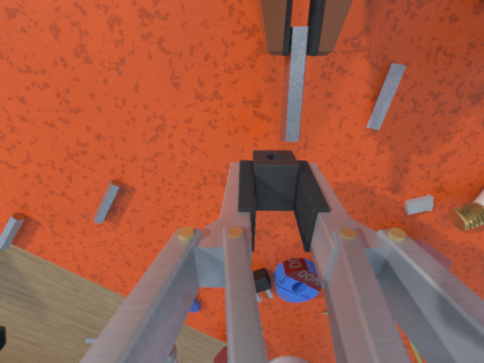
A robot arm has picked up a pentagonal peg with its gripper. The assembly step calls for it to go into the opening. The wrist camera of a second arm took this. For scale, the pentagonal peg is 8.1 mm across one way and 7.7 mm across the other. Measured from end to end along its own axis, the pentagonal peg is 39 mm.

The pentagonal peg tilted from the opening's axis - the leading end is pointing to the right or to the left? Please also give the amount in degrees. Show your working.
Leading end at (290, 140)
30 mm back along its center line: (296, 56)
If it were straight, that would be at (298, 55)
The difference has a component of 1.6 px to the left
At about 2.89 px/mm, that's 1.6 / 2.89 = 0.6 mm
Its back end leans asin(0.6 / 30) = 1° that way, so its leading end points to the right
Final answer: Right, 1 deg
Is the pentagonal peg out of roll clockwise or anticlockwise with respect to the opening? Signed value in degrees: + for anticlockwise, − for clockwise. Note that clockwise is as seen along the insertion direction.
0
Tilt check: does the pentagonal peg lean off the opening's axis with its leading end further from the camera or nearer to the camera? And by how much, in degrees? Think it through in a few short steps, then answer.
If it were straight, the pentagonal peg would be seen about 74° from end-on
It's seen about 79° from end-on
Its back end leans 79 - 74 = 5° further from the camera, so its leading end points nearer to the camera
Final answer: Nearer, 5 deg
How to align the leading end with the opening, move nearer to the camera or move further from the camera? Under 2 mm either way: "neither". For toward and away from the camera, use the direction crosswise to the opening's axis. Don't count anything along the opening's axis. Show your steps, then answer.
Leading end at (290, 140), opening at (274, 157)
Gap along the axis ≈ 12.0 mm
Pushed straight in, it lands at (287, 167)
Its miss has a component of 9.6 px nearer to the camera
Scale that way ≈ 0.81 px/mm
Offset = 9.6 / 0.81 = 11.9 mm
Final answer: Further
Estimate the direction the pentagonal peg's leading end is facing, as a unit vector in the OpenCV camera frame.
[0.00, 0.94, 0.35]
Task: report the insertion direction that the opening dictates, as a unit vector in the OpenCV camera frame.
[-0.01, 0.90, 0.44]
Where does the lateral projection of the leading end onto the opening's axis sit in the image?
(276, 131)
